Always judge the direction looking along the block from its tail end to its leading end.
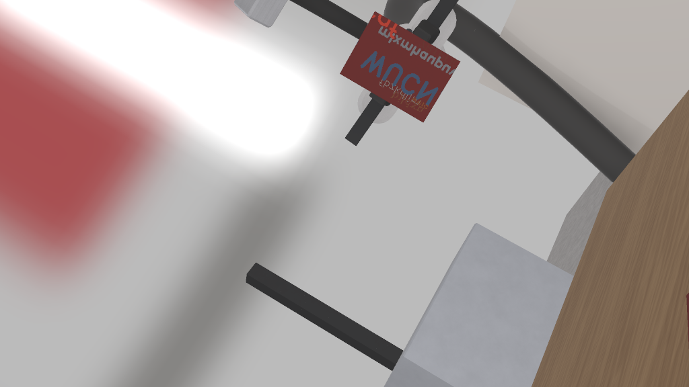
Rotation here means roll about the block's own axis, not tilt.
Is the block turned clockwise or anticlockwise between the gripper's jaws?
clockwise
